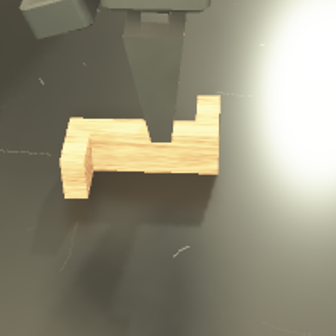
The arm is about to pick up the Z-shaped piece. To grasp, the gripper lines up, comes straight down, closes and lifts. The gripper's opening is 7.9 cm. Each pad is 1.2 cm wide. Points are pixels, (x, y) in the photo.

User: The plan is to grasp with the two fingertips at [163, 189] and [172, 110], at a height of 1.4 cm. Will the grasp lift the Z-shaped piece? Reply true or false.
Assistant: true
